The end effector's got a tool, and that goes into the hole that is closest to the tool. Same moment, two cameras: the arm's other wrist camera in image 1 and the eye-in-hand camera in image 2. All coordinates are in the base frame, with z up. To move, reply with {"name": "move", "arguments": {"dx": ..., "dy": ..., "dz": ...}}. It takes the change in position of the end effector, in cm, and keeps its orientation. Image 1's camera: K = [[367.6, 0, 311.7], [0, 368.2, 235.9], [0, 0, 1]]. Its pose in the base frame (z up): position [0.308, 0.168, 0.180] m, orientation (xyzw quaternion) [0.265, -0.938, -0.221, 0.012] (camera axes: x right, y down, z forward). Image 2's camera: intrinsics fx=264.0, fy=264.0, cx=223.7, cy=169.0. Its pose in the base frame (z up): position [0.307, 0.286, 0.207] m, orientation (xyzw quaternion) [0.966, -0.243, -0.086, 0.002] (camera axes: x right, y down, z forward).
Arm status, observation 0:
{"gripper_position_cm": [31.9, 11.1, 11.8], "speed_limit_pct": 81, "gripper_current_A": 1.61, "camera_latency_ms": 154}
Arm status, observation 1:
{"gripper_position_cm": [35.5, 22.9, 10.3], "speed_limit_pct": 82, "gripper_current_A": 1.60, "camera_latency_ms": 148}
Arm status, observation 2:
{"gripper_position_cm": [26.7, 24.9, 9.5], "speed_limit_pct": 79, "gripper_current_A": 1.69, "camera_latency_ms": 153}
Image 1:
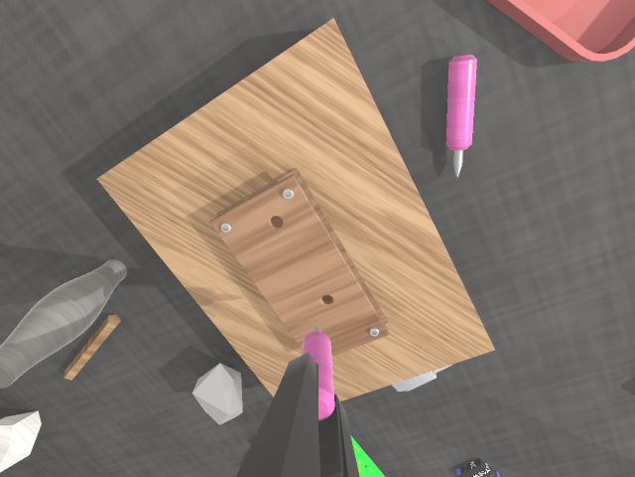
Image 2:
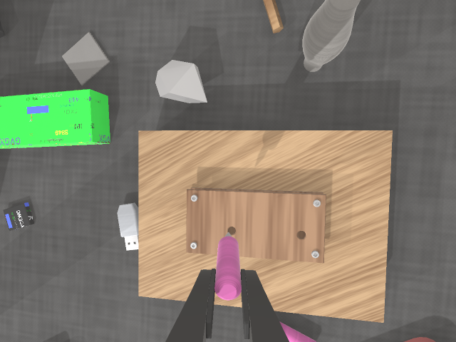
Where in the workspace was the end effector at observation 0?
[31.9, 11.1, 11.8]
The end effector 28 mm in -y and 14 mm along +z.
{"name": "move", "arguments": {"dx": 0.0, "dy": -2.8, "dz": 1.4}}
